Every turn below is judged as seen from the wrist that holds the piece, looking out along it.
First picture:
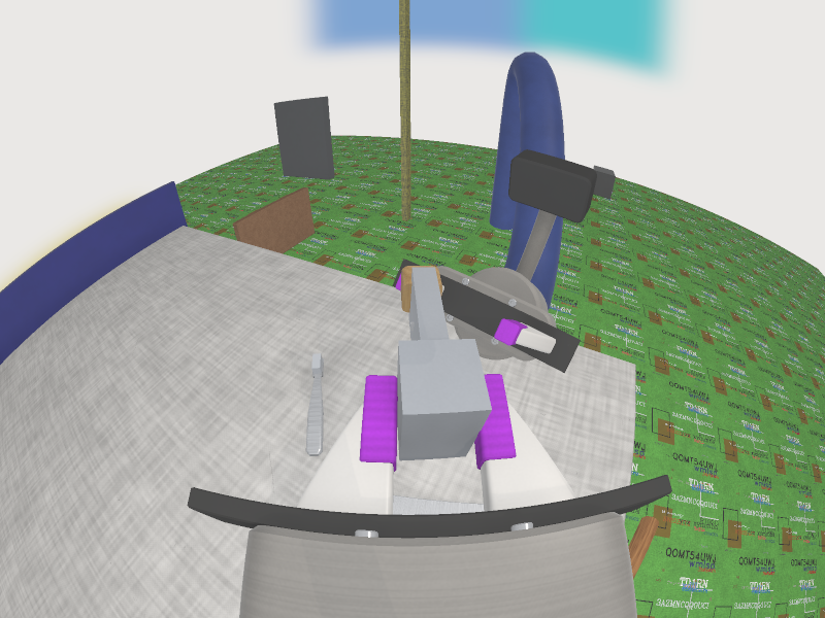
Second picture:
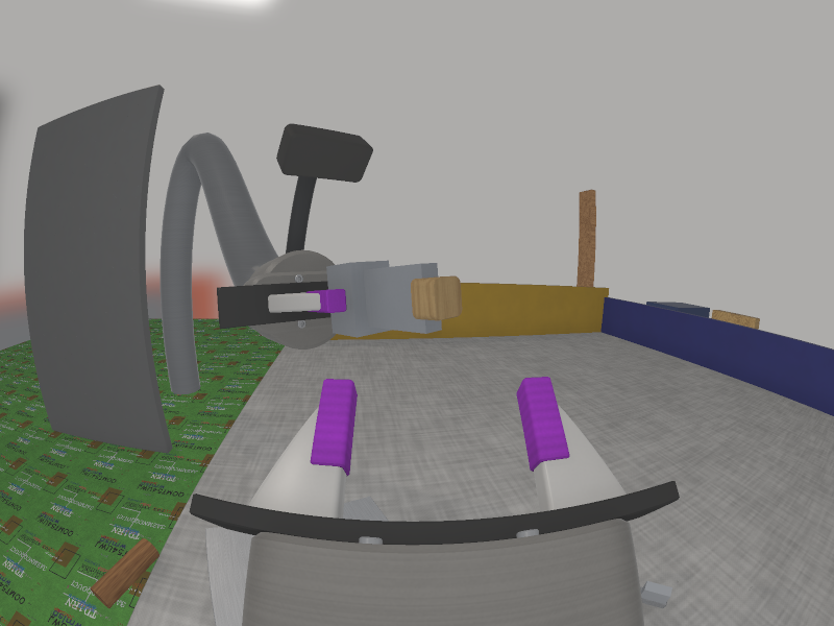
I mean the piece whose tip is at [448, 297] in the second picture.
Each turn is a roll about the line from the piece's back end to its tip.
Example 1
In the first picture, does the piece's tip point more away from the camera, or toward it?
away
